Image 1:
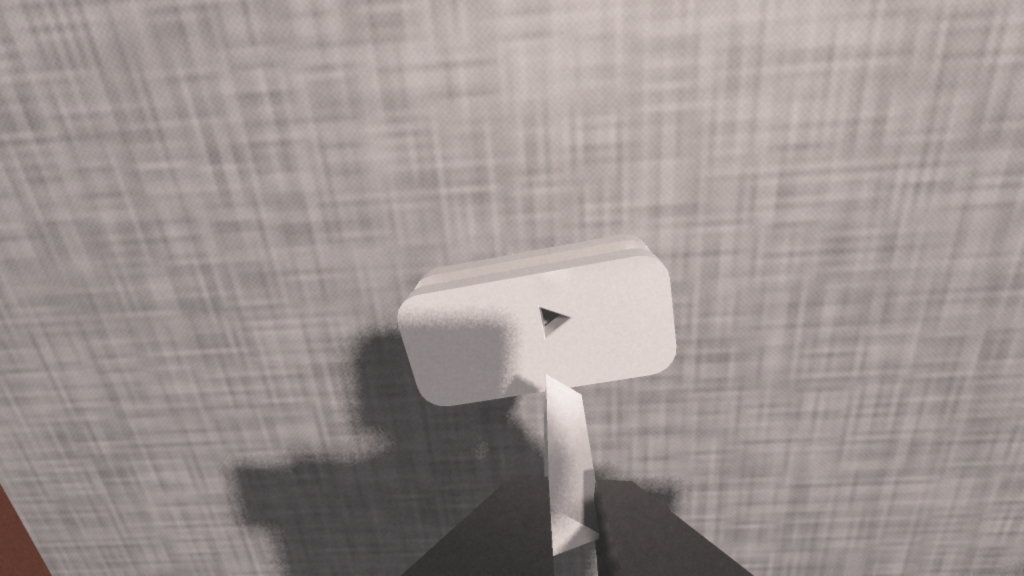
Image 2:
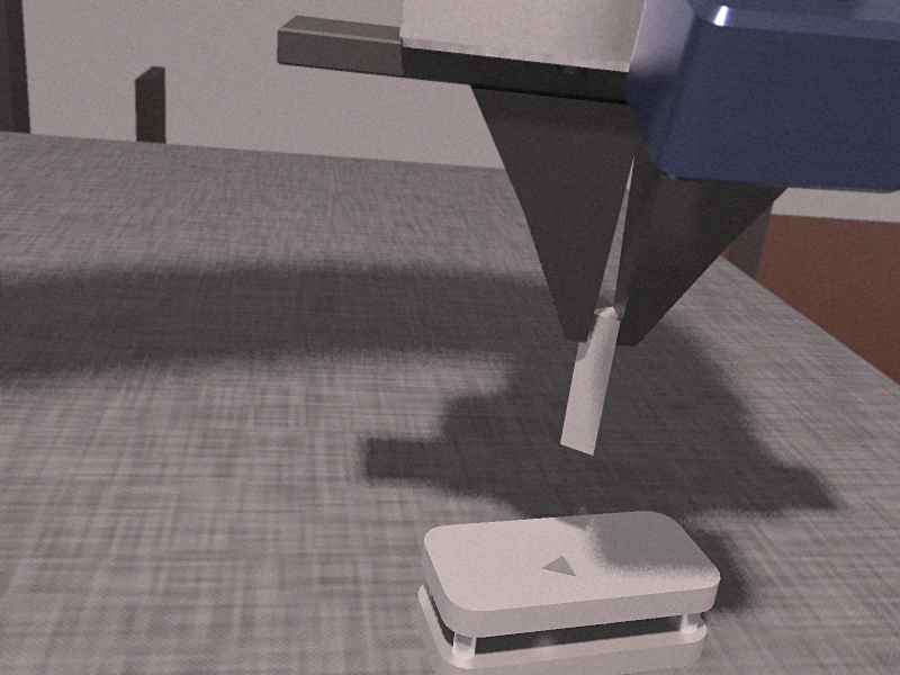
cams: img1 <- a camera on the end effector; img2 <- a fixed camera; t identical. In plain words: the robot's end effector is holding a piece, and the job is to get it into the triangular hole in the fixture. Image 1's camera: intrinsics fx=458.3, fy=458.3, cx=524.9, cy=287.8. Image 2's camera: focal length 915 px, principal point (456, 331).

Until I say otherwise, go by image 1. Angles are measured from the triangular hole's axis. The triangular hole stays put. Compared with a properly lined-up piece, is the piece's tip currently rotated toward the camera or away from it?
The tip is rotated 2.2° away from the camera.
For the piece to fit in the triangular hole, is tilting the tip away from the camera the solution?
No
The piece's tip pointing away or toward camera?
away
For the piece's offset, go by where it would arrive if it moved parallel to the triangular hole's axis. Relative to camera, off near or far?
Far
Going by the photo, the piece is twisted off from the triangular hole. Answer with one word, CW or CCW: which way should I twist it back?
CCW
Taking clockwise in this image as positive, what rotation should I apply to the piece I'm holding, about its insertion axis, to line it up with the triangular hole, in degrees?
-13.3°
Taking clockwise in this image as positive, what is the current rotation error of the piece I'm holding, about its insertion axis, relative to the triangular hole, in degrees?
+13.3°
